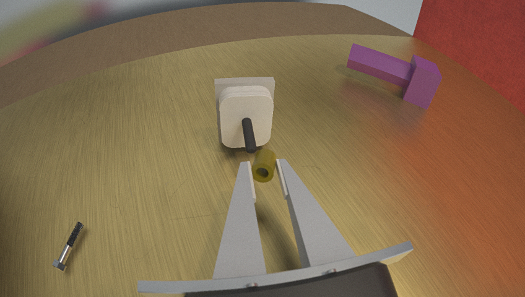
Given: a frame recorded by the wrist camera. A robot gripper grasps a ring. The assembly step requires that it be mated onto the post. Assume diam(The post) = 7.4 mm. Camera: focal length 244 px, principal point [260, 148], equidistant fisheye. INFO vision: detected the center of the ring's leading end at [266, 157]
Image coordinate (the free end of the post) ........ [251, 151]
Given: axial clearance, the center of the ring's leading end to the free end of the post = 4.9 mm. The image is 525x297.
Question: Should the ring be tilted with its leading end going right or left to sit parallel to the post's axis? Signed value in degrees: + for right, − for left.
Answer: -15
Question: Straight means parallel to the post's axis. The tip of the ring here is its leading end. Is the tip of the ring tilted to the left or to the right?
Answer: The tip is tilted to the right.
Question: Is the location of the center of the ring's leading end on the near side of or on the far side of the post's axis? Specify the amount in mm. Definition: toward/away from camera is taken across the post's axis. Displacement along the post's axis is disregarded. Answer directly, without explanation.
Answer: far side, 3.6 mm
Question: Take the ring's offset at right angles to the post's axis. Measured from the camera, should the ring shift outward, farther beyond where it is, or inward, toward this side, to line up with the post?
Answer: Inward
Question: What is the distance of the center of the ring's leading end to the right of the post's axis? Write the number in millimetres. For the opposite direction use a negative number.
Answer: 8.3
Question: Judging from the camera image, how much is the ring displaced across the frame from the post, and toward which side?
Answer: 8.3 mm toward the right
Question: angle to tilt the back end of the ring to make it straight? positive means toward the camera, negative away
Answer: -18°
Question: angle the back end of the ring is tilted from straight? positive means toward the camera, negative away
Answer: +18°
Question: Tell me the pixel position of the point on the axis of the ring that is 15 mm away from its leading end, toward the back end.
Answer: [262, 170]
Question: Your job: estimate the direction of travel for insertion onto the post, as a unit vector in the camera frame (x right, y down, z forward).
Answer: [-0.15, -0.70, 0.70]
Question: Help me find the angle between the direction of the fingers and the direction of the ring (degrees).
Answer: 23 deg
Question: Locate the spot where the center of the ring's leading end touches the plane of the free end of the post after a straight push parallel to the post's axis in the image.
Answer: [264, 152]
